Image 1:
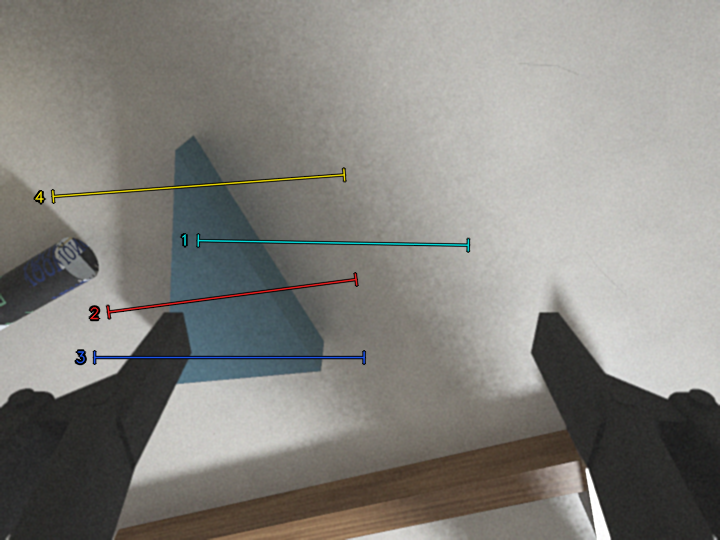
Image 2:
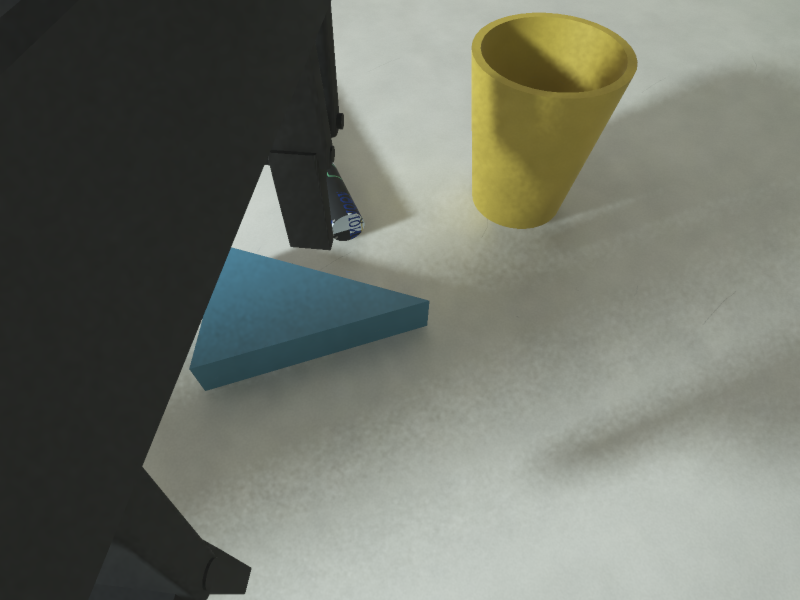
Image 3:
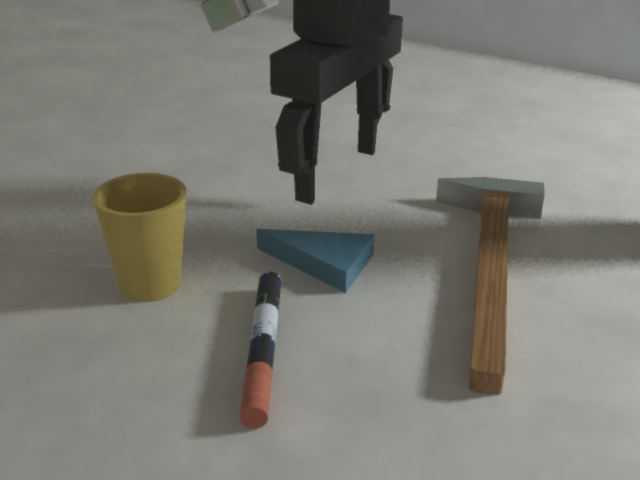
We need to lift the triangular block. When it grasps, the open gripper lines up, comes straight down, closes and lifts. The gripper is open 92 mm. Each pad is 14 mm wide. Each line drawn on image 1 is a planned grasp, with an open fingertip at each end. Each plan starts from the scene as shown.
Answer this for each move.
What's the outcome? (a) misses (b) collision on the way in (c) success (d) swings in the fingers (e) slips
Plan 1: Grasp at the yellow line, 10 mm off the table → c
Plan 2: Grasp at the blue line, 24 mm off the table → a
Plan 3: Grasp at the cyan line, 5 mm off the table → b
